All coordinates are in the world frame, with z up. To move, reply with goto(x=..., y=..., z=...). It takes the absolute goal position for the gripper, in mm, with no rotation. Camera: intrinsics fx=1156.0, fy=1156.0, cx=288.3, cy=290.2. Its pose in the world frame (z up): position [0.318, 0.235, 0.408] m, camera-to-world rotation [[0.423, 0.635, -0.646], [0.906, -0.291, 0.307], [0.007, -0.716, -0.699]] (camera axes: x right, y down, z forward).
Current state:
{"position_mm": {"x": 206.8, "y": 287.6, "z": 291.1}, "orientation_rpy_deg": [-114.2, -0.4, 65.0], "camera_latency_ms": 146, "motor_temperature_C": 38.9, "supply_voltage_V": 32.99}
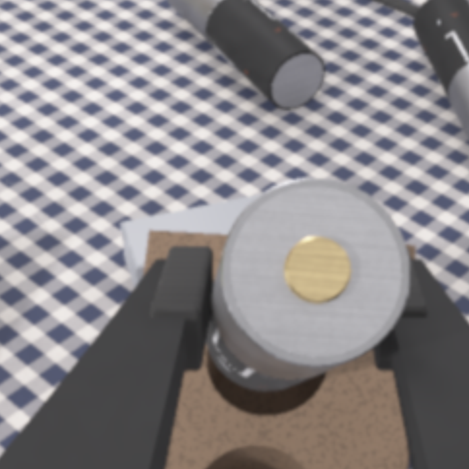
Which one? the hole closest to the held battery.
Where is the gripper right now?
{"x": 206.8, "y": 287.6, "z": 291.1}

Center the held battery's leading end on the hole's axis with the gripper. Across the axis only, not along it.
goto(x=206.6, y=287.3, z=291.1)
